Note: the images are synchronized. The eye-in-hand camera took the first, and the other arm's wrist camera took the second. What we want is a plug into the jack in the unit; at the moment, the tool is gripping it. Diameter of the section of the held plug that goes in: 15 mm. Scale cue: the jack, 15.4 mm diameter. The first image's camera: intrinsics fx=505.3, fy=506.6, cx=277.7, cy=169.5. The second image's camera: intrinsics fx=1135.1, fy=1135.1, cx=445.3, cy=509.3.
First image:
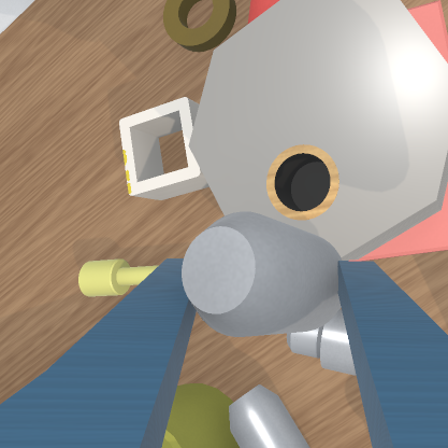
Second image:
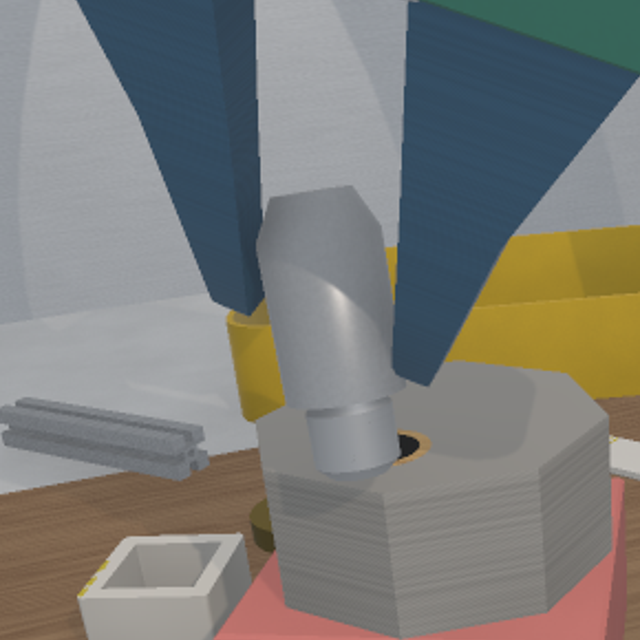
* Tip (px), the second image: (360, 472)
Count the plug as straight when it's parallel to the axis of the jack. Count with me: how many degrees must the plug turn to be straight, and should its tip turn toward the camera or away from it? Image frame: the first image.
6 degrees, away from the camera.
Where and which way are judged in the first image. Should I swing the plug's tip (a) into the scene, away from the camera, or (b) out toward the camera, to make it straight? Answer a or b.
a
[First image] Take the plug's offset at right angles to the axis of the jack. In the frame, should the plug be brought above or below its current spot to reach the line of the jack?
Above
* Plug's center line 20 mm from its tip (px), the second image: (340, 359)
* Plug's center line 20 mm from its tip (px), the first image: (288, 279)
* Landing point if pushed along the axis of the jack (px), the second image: (364, 505)
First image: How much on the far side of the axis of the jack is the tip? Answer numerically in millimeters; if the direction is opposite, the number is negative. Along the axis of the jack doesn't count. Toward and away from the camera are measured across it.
-11
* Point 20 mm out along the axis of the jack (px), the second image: (369, 351)
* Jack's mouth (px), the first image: (301, 182)
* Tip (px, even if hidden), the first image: (322, 284)
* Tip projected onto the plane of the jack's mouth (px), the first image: (329, 282)
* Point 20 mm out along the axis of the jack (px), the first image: (275, 170)
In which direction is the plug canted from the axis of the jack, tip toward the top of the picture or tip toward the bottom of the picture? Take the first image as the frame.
Down
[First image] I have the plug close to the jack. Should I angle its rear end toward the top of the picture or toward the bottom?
Bottom
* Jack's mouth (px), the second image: (381, 448)
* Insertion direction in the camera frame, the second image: [0.09, 0.90, 0.42]
